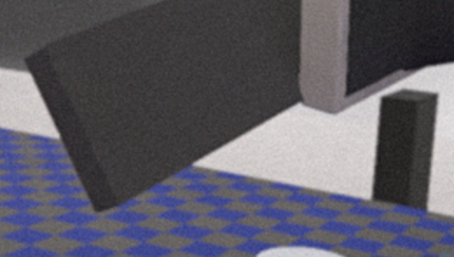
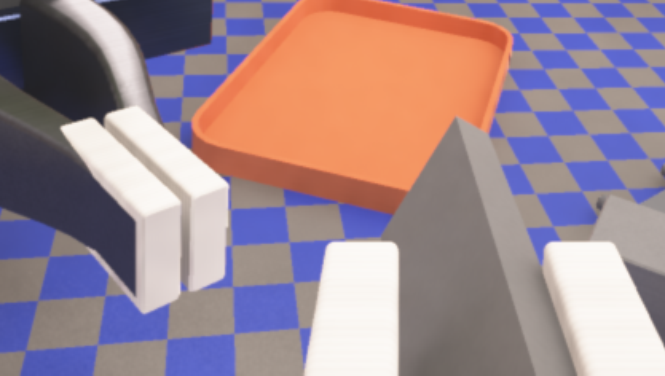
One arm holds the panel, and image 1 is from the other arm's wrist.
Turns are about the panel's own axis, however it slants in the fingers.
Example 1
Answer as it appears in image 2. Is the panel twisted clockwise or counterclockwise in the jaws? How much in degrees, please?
Clockwise, 31°

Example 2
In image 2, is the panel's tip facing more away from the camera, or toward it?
Away

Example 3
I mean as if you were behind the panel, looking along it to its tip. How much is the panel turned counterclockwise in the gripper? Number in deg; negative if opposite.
-31
